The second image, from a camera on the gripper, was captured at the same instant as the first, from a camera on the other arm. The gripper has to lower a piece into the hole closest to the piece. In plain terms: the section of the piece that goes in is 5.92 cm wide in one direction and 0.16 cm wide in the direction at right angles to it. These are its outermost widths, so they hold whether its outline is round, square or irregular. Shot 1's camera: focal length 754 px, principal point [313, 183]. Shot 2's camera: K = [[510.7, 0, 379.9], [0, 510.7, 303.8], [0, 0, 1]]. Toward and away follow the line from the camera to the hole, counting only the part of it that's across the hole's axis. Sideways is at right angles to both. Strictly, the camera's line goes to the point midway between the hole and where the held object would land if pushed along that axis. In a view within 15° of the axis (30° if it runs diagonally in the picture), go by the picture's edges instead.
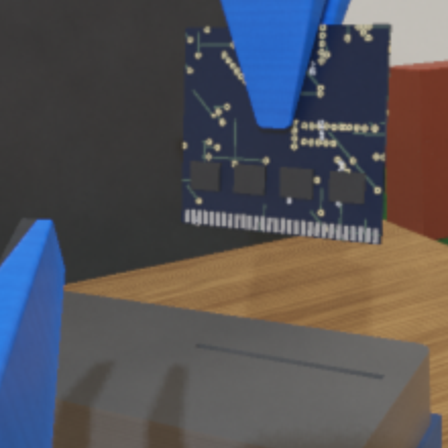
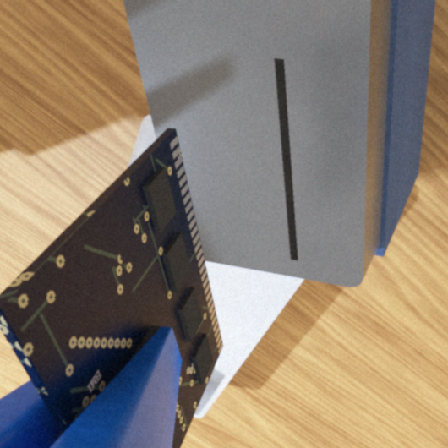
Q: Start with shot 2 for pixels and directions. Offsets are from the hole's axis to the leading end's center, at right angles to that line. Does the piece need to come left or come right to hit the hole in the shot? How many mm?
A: Right, 2.2 mm
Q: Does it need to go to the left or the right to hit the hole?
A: right
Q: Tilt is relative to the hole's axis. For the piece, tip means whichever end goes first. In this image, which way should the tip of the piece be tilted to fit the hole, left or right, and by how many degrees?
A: Right, 8 degrees
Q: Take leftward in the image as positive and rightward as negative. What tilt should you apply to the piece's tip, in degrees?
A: -8°
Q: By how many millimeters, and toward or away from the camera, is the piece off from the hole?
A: 6.5 mm away from the camera.
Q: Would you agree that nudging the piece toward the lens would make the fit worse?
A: No
